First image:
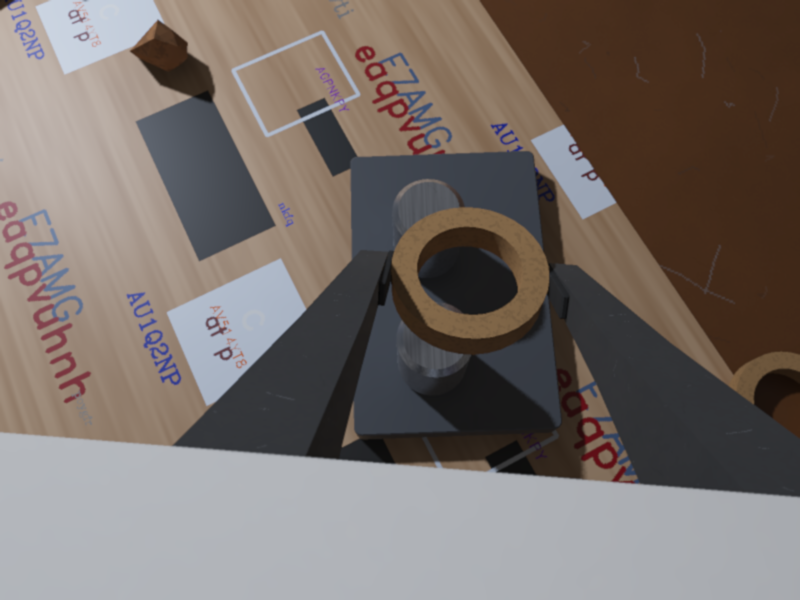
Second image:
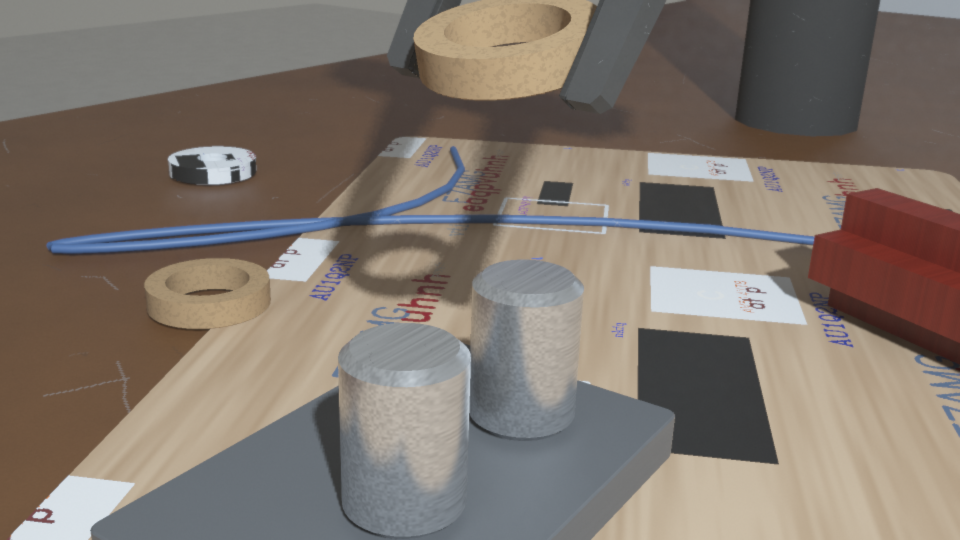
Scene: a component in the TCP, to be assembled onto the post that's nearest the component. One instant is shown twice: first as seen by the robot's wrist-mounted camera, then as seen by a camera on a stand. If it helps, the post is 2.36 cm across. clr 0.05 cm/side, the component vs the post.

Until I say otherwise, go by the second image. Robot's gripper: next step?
Tilt the component's top 8° to the right and 11° further from the camera, pivoting on its bottom. Shift the component 5.4 mm to the right and 2.7 mm nearer to the camera. Then push it straight on.

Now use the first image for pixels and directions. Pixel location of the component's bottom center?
(466, 287)

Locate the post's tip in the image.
(435, 337)

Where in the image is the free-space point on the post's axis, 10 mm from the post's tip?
(436, 328)

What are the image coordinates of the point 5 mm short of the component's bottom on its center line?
(468, 276)

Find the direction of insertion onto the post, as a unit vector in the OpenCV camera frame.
[0.01, 0.31, 0.95]

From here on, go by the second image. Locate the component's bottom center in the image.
(511, 64)

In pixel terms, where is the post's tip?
(528, 276)

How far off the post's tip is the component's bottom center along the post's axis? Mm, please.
43.6 mm

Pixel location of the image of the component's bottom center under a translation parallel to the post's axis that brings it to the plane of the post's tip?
(503, 270)

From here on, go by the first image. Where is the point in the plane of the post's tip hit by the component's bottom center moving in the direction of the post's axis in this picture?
(455, 334)

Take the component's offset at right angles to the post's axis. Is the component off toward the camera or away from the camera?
away from the camera
